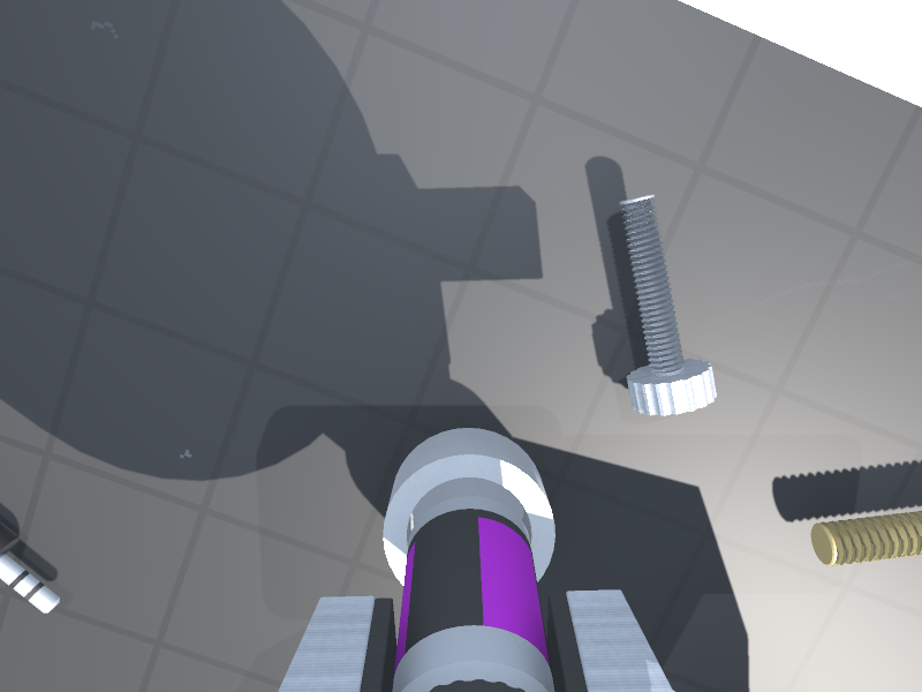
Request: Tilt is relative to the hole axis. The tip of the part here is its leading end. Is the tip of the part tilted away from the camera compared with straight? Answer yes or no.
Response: no
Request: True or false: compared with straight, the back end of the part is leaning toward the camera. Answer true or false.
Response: false
